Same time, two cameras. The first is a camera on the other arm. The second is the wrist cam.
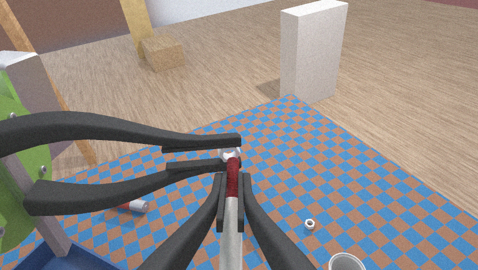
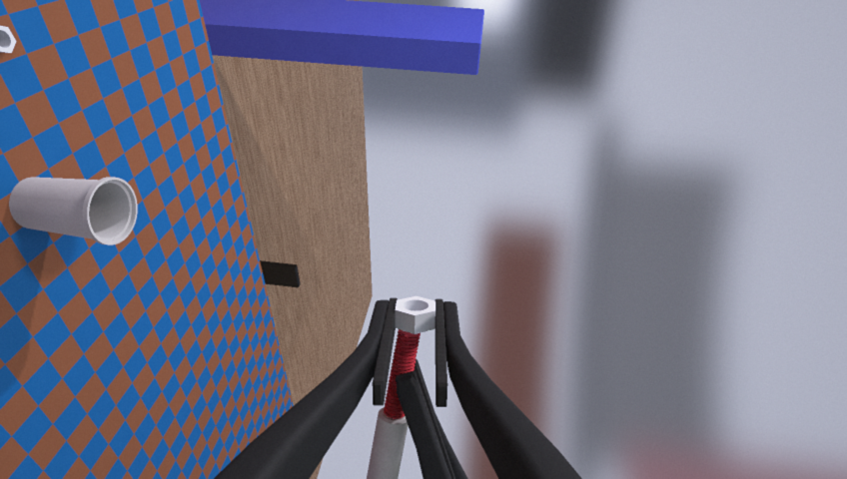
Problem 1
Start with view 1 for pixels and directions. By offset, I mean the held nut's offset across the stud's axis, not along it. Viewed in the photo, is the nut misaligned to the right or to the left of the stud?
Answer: Left
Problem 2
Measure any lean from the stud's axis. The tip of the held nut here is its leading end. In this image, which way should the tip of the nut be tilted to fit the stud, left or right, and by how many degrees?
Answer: Left, 7 degrees
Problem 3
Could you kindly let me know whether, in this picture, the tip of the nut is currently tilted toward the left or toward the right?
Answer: The tip is tilted toward the right.
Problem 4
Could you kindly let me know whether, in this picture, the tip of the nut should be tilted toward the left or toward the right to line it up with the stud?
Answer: The tip should be tilted toward the left.
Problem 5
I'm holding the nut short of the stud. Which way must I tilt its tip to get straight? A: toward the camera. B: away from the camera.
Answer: B
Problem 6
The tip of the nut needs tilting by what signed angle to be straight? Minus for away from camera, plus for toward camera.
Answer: -10°
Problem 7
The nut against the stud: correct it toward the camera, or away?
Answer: away
